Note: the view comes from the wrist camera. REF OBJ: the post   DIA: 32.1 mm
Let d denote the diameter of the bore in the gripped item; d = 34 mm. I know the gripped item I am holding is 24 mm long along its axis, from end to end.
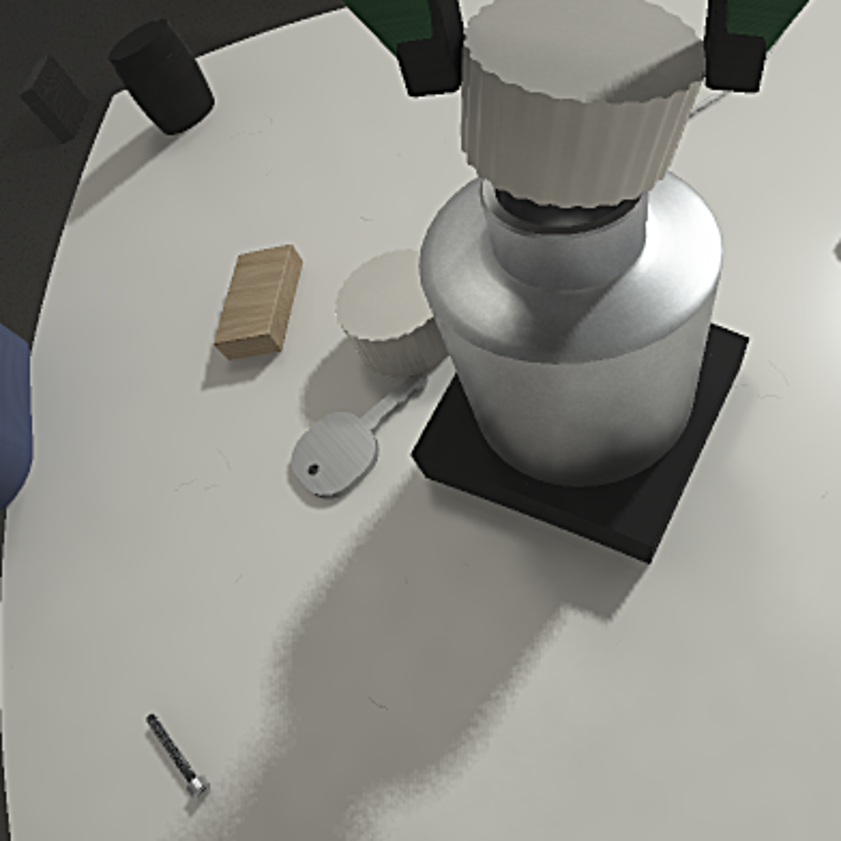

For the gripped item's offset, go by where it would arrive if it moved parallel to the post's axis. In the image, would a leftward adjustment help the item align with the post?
Yes
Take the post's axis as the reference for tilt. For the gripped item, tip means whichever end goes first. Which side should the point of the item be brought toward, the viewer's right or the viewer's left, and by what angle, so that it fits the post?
The viewer's right, 10°
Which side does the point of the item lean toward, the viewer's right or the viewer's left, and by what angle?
The viewer's left, 10°
